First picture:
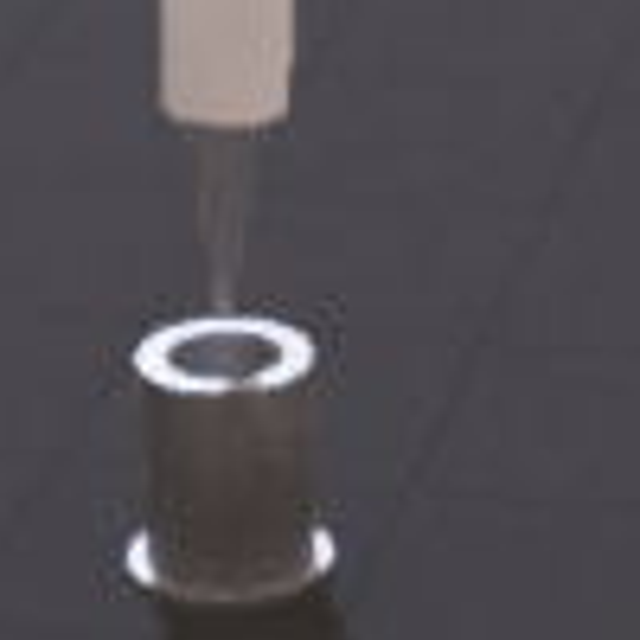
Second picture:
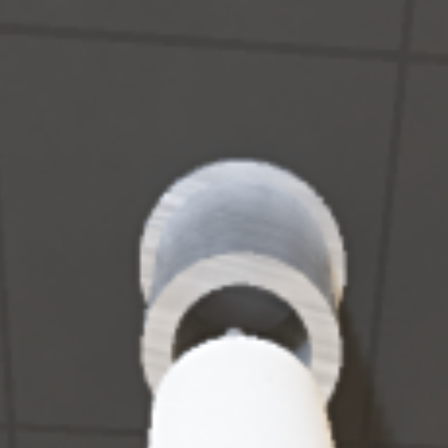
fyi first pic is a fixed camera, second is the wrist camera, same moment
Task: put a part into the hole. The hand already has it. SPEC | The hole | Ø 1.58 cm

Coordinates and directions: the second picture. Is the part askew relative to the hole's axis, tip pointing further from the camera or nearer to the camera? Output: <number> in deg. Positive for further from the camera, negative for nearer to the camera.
5

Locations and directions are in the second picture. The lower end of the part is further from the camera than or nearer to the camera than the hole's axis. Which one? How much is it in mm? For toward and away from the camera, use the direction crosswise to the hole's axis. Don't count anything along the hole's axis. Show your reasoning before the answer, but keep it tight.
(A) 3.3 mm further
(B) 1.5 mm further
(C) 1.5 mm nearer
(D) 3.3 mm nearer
The second picture: tip at (234, 339), hole at (241, 355)
The first picture: tip at (223, 316), hole at (224, 355)
Let g be the gap along the axis, d the offset away from the second picture's camera, and s the offset to the right in the second picture
s ≈ -0.8 mm
In the second picture it looks -1.6 mm out along the axis: 0.36 g + 0.93 d + 0.01 s = -1.6
In the first picture it looks 5.1 mm out along the axis: 0.91 g - 0.4 d - 0.1 s = 5.1
Solving: g = 4.1 mm, d = -3.3 mm
So: D

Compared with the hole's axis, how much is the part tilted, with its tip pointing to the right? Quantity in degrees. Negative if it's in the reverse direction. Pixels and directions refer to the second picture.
-1
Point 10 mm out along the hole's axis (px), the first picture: (222, 284)
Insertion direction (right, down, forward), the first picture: [0.01, 0.93, 0.38]
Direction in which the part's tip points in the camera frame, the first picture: [-0.02, 0.95, 0.30]
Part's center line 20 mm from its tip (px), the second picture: (237, 396)
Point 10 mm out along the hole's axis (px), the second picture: (241, 390)
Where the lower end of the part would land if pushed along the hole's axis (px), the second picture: (234, 326)
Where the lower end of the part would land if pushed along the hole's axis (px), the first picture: (223, 344)
